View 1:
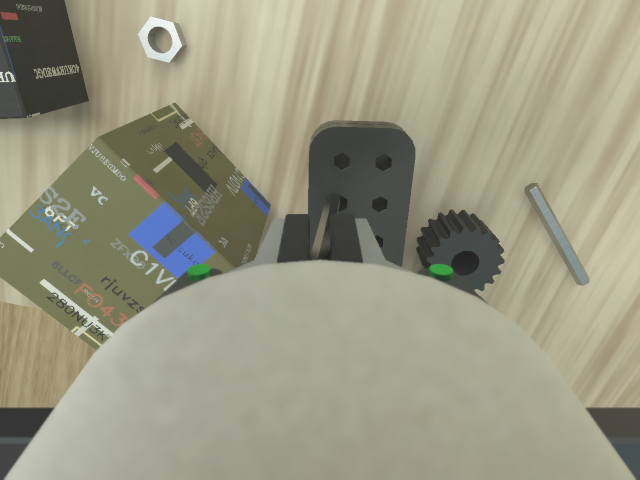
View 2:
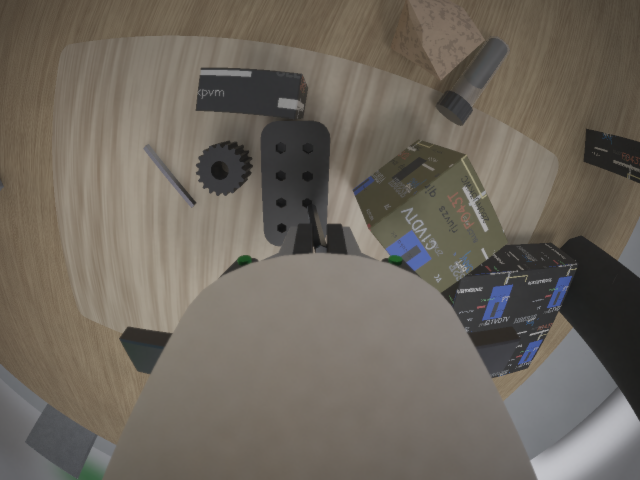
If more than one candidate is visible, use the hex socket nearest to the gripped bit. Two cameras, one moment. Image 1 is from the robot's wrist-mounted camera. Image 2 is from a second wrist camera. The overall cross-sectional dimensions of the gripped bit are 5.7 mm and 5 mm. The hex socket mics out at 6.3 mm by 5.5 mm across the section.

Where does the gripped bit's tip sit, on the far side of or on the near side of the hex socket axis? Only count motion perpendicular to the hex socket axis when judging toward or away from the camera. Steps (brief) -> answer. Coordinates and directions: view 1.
View 1: leading end at (333, 199), hex socket at (339, 203)
View 2: leading end at (311, 207), hex socket at (307, 203)
Let g be the gap along the axis, d the offset away from view 1's camera, and s the offset to the right in view 1
s ≈ -2.3 mm
In view 1 it looks -1.8 mm out along the axis: 0.35 g + 0.94 d + 0.02 s = -1.8
In view 2 it looks 2.3 mm out along the axis: 0.31 g - 0.92 d + 0.25 s = 2.3
Solving: g = 1.8 mm, d = -2.5 mm
Final answer: Near side

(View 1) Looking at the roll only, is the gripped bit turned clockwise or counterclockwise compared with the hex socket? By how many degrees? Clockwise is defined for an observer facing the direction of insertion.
2 degrees counterclockwise

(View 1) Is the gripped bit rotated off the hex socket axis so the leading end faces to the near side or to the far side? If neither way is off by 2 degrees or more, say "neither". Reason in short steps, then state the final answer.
Leading end at (333, 199)
30 mm back along its center line: (326, 231)
If it were straight, that would be at (336, 231)
The difference has a component of 1.3 px to the near side
At about 2.94 px/mm, that's 1.3 / 2.94 = 0.4 mm
Its back end leans asin(0.4 / 30) = 1° that way, so its leading end points to the far side
Final answer: neither

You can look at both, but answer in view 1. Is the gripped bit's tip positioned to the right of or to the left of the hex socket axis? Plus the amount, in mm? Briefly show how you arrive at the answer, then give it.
Leading end at (333, 199), hex socket at (339, 203)
Gap along the axis ≈ 1.6 mm
Pushed straight in, it lands at (333, 198)
Its miss has a component of 6.0 px left
Scale that way ≈ 2.65 px/mm
Offset = 6.0 / 2.65 = 2.3 mm
Final answer: 2.3 mm left

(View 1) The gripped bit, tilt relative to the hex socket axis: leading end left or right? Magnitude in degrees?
6 degrees right

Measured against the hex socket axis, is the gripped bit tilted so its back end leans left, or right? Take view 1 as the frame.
Left
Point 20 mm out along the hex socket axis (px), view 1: (342, 224)
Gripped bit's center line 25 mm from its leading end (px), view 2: (315, 224)
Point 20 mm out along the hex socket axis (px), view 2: (305, 215)
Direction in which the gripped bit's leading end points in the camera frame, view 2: [-0.10, -0.43, 0.90]
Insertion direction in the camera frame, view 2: [0.00, -0.43, 0.90]
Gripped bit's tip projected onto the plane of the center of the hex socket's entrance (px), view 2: (311, 207)
